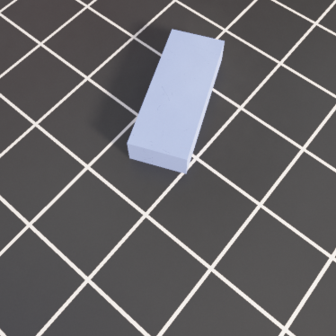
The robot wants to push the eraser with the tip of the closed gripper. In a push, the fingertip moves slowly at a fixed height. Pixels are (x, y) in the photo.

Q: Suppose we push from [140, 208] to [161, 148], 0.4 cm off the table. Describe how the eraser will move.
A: It slides along with almost no turn.
